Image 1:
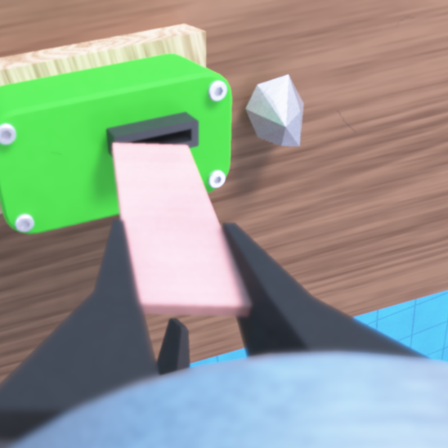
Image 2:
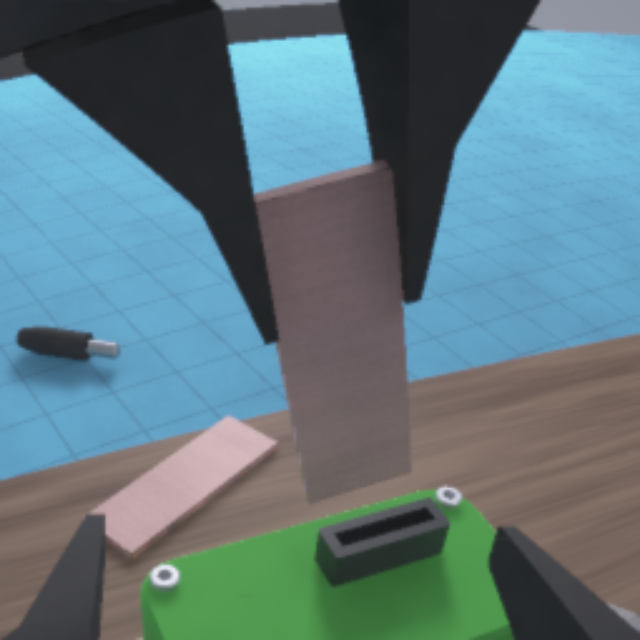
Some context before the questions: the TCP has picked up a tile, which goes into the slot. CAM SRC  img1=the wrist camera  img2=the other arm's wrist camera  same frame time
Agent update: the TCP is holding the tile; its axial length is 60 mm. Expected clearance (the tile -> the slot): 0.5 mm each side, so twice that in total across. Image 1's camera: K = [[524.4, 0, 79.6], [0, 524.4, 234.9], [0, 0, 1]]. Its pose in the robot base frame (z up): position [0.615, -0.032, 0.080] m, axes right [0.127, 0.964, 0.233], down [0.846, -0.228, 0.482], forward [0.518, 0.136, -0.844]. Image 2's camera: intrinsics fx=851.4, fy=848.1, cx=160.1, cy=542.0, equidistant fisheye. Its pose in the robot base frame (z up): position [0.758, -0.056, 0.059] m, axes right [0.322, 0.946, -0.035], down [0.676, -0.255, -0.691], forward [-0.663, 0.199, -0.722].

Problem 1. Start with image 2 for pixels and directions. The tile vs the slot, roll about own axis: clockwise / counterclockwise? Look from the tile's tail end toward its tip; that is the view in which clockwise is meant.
clockwise

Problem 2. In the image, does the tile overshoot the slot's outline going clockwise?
Yes.

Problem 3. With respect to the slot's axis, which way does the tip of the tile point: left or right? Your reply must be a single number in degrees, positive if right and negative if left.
9

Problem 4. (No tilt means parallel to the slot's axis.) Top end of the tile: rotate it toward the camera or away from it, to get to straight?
Away

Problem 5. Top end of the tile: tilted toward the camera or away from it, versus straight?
Toward
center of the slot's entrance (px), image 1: (157, 142)
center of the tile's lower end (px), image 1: (149, 148)
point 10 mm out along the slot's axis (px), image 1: (171, 154)
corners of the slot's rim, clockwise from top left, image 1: (122, 143), (191, 128), (191, 140), (123, 155)
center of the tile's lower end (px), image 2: (358, 484)
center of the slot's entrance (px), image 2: (386, 526)
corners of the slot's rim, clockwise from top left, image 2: (333, 533), (426, 506), (436, 519), (342, 546)
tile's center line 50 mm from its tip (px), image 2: (327, 244)
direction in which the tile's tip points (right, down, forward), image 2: [0.25, 0.58, 0.78]
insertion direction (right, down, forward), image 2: [0.03, 0.69, 0.72]
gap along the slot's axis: 9.6 mm
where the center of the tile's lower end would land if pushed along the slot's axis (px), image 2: (351, 523)
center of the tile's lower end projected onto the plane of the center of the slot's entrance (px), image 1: (137, 136)

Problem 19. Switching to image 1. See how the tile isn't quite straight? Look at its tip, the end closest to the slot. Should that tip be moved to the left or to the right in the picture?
Left
